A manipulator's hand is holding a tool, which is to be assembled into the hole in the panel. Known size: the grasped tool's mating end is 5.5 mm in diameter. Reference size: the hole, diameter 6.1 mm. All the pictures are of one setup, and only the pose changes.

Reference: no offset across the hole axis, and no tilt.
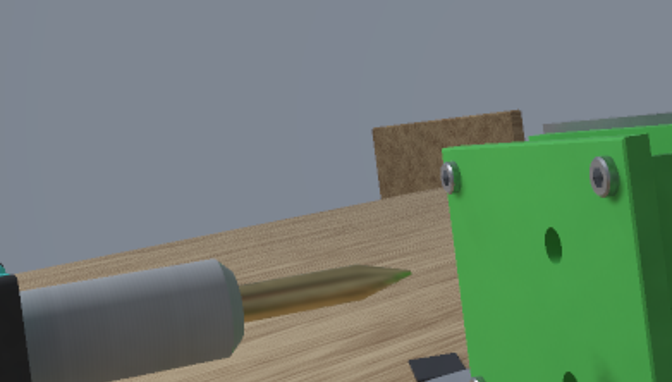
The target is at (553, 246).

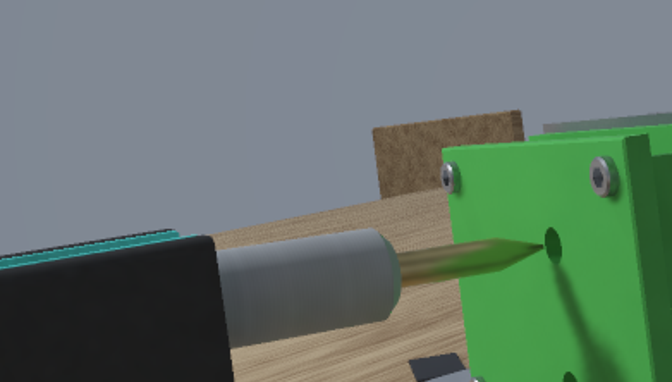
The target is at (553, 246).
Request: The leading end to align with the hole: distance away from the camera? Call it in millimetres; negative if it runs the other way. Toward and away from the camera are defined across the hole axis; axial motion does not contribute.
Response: -2.1
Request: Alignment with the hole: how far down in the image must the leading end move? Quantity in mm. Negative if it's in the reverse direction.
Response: 0.2
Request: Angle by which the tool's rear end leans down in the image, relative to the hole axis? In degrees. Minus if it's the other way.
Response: -1
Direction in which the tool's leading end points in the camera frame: [0.86, -0.10, 0.50]

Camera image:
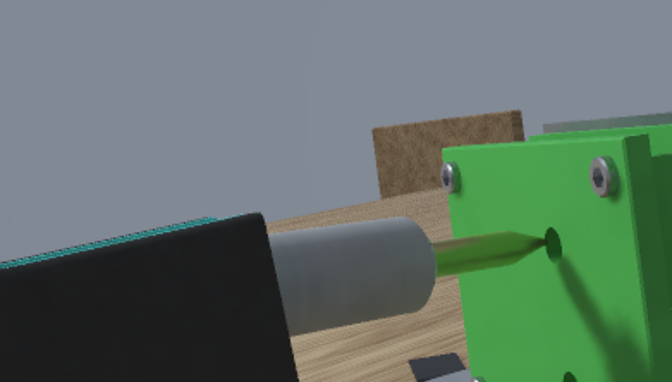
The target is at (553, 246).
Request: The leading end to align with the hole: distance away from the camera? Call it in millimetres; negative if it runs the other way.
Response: -1.6
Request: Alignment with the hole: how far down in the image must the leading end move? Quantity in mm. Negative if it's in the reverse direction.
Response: 0.9
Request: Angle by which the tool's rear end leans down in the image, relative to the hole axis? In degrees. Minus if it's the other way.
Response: -1
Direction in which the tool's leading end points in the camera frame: [0.70, -0.05, 0.71]

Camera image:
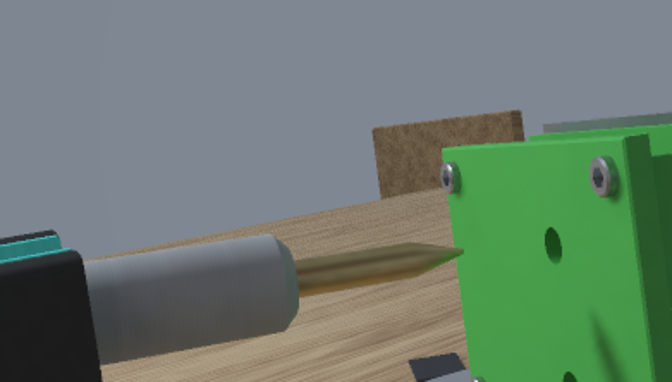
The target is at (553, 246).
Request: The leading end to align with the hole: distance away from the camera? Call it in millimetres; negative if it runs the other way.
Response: 3.6
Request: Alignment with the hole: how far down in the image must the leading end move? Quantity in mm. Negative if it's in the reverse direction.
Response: 1.7
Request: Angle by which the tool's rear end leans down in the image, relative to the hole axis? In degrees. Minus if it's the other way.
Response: -1
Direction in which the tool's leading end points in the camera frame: [0.90, -0.11, 0.43]

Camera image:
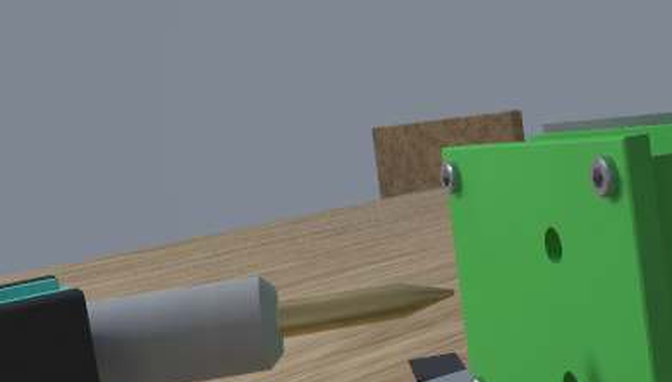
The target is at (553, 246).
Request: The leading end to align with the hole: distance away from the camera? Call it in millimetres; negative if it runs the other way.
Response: 0.1
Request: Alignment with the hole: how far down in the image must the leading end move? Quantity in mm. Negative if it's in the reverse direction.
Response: -4.2
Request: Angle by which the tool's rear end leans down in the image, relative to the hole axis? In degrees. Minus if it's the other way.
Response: -2
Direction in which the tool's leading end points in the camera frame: [0.97, -0.13, 0.18]

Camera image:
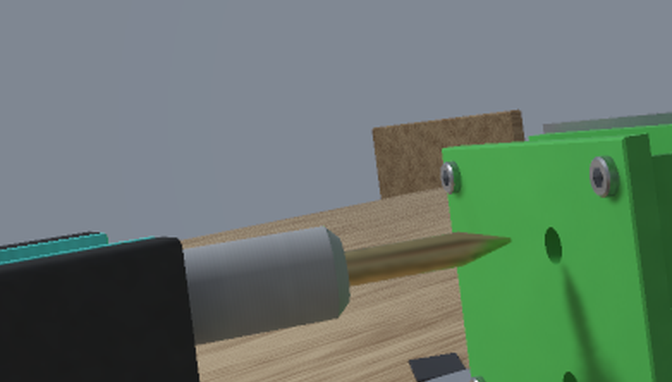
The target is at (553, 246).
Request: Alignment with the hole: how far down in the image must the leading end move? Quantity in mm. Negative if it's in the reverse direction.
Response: 2.2
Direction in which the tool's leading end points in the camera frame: [0.94, -0.14, 0.32]

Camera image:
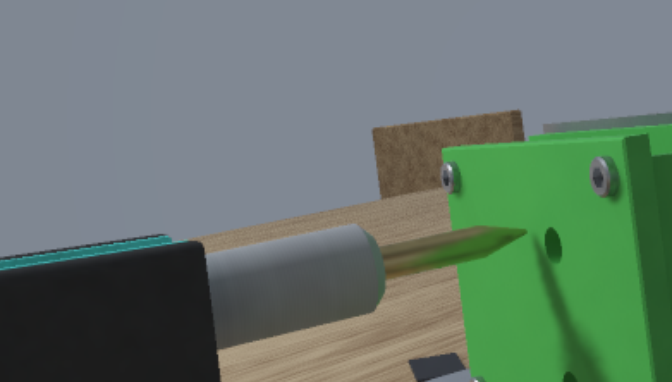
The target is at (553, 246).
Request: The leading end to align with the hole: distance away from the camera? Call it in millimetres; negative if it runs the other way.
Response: -7.2
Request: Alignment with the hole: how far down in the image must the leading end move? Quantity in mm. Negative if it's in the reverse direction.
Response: 3.1
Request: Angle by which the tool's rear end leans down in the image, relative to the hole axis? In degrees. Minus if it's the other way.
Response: 2
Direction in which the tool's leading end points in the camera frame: [0.87, -0.16, 0.46]

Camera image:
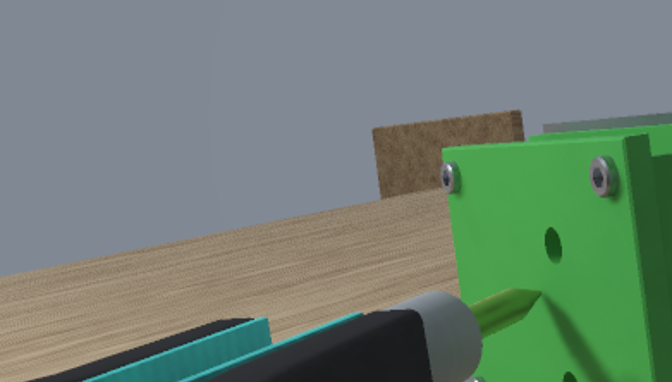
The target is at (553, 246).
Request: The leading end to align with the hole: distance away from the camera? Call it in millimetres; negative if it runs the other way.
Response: -7.8
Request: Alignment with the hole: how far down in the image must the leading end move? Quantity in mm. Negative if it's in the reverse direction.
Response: -7.0
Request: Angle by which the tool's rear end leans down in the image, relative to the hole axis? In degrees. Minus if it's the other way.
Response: 7
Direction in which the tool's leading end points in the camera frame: [0.47, -0.11, 0.88]
